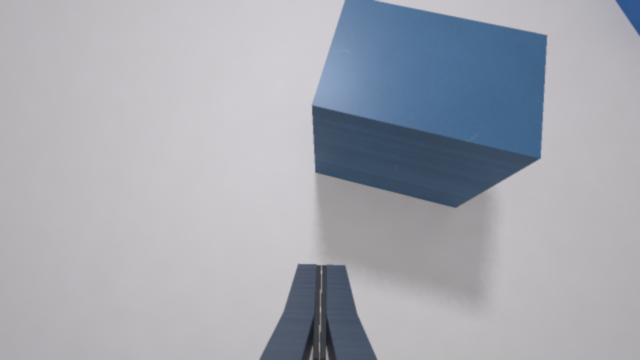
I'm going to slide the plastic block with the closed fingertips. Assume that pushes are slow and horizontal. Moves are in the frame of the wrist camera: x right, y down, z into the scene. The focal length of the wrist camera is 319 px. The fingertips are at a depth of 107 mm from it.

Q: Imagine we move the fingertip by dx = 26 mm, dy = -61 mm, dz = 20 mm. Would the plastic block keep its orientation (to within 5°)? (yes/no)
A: no

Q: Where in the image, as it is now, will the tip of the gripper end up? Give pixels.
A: (385, 108)

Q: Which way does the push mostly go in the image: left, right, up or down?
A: up

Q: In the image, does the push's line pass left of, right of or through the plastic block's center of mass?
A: Left of it

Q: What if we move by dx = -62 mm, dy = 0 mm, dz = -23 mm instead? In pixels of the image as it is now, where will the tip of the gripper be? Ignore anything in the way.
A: (88, 302)
